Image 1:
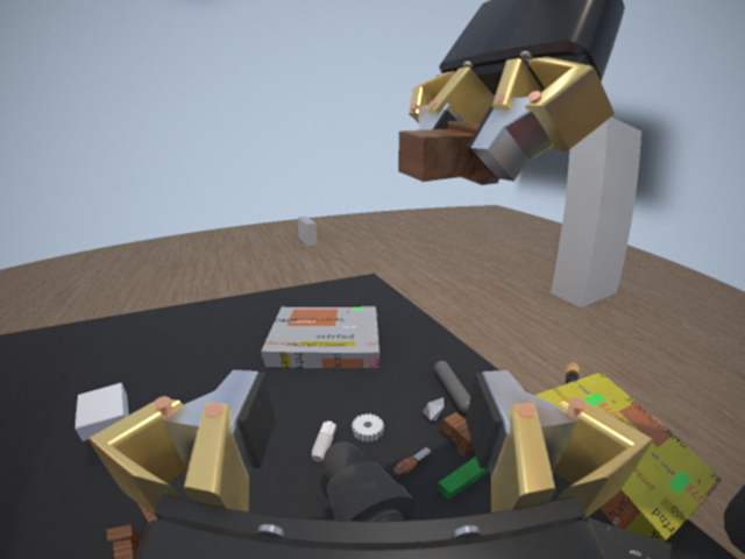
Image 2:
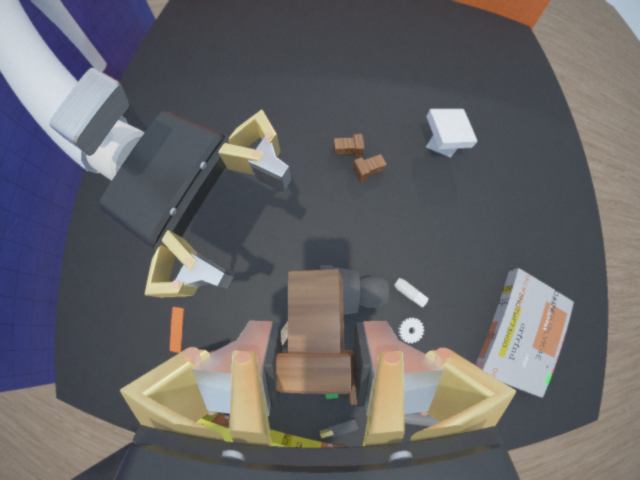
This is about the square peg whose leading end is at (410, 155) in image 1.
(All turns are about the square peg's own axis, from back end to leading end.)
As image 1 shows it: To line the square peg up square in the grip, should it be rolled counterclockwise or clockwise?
counterclockwise
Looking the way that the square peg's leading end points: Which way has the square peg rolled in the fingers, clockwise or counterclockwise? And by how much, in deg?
8.9° counterclockwise
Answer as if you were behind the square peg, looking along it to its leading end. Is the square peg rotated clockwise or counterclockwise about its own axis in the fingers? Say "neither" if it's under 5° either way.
counterclockwise
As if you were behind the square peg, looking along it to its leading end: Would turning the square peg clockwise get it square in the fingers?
yes
